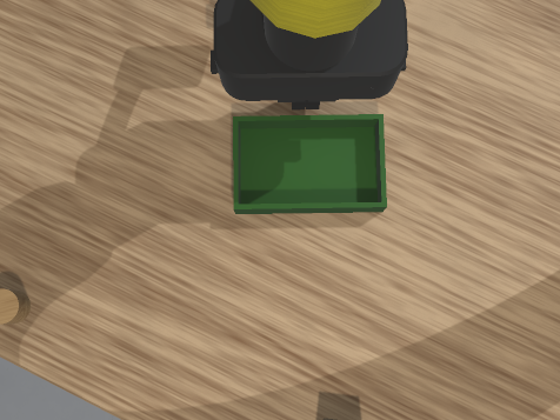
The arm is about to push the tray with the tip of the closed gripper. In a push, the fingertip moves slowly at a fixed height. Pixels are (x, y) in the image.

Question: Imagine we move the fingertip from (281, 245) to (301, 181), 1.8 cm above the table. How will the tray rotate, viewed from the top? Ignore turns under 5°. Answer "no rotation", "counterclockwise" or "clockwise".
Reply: no rotation
